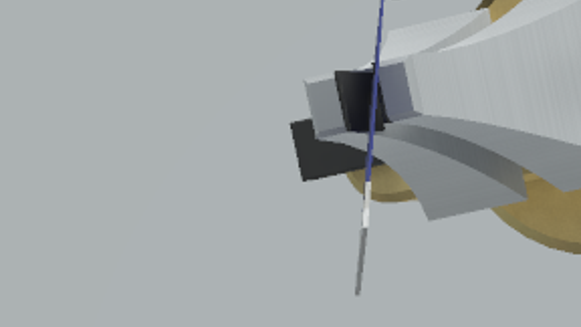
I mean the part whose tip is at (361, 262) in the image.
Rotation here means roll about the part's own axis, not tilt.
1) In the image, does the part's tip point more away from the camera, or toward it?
Toward
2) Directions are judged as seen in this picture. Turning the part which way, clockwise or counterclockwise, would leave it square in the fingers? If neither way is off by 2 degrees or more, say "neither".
Counterclockwise
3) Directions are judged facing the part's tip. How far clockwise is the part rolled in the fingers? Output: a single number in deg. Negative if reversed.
+28
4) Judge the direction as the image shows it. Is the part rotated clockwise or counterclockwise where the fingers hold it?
Clockwise
